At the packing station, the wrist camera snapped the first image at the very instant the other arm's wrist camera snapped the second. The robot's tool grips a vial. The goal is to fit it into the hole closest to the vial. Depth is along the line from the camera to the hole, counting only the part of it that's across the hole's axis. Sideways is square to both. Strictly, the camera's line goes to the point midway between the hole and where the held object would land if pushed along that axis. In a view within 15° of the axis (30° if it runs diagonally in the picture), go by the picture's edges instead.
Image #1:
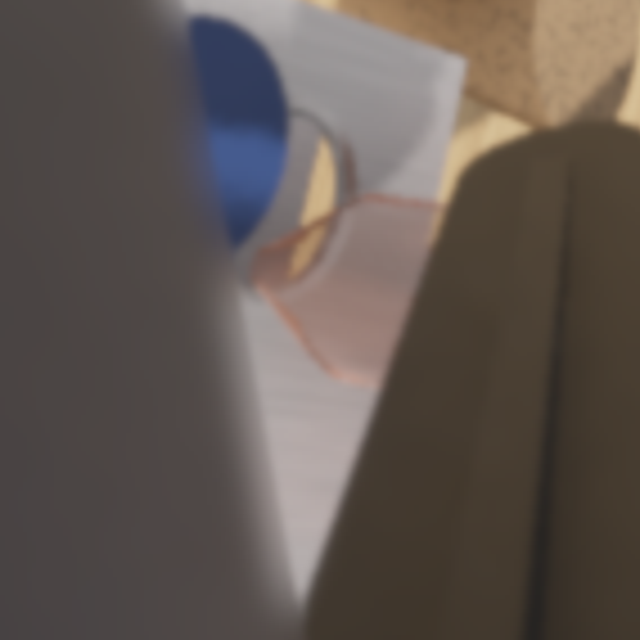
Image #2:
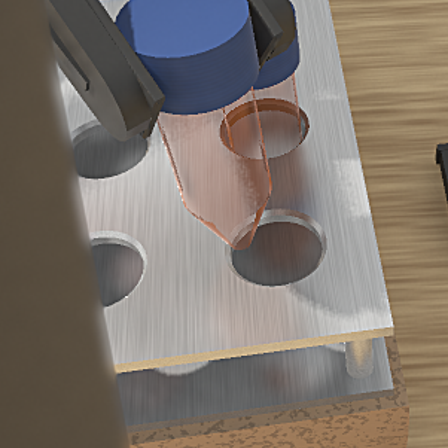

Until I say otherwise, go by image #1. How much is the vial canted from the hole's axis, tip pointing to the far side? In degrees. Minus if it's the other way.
0
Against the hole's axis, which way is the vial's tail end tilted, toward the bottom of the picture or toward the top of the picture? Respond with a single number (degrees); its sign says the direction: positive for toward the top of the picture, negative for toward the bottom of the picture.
-1
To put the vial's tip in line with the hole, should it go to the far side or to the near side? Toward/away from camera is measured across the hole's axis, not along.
Far side
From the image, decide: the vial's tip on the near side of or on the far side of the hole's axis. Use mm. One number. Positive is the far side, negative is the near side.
-2
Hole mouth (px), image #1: (285, 198)
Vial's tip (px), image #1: (266, 267)
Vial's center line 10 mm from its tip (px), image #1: (339, 280)
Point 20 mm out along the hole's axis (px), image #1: (437, 216)
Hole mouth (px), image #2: (275, 246)
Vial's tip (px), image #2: (240, 242)
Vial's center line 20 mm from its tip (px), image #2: (219, 159)
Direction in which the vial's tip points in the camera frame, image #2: [0.05, 0.61, 0.79]
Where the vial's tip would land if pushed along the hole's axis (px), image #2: (241, 245)
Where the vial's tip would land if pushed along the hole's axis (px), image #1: (259, 266)
